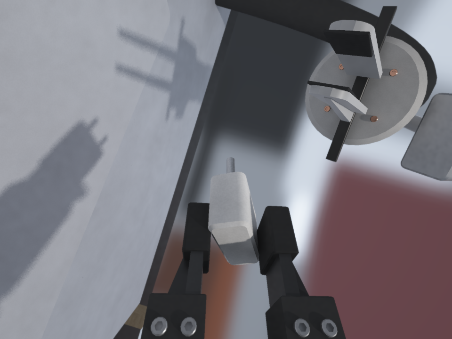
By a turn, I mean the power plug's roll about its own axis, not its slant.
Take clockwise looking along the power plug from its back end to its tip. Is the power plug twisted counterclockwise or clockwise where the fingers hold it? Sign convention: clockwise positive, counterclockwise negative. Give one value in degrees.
-18

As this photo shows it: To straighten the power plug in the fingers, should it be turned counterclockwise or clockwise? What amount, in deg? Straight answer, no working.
18° clockwise
